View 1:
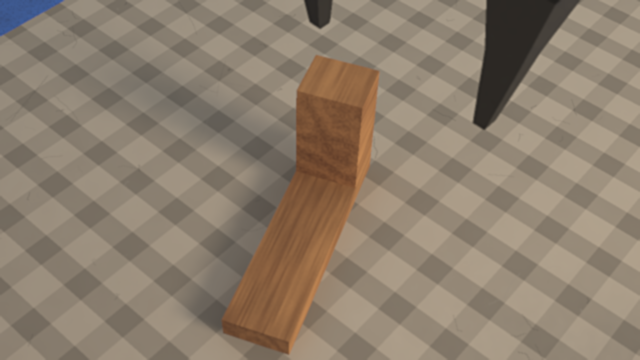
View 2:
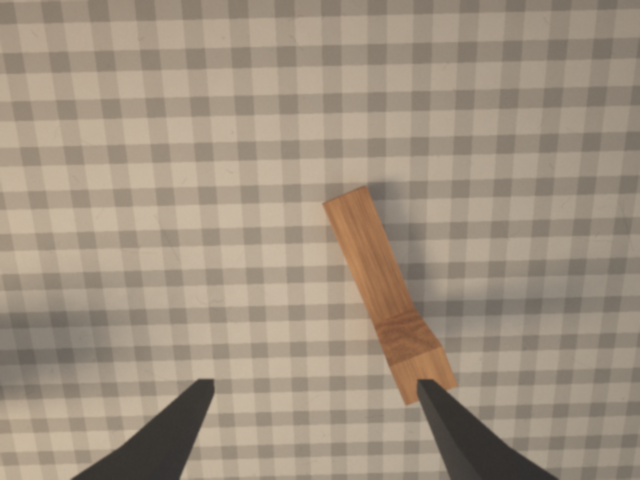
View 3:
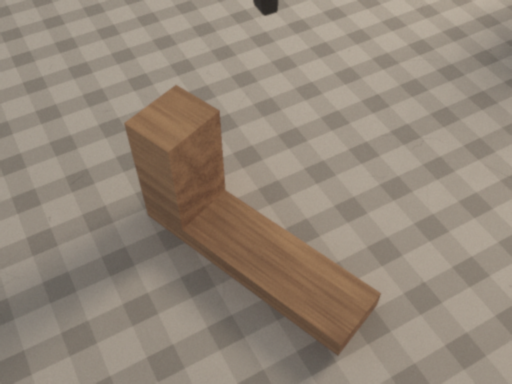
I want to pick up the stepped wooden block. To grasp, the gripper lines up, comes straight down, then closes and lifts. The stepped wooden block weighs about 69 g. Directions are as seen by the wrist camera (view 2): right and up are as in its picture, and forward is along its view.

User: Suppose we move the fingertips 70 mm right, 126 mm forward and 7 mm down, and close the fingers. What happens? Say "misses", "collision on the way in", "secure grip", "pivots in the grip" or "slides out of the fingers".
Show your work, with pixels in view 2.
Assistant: Open fingertips: (364, 322) and (465, 322)
Their height above the table: 27 mm
Way in: clear.
The fingers overlap it by 46 mm from their tips.
Width at the pads: 38 mm
Once gripped, the pads press on it about 20° from head-on.
Weight: about 69 g
Center of mass: (392, 311), 14 mm horizontally from the middle of where it's gripped
The pads can hold that.
Answer: secure grip
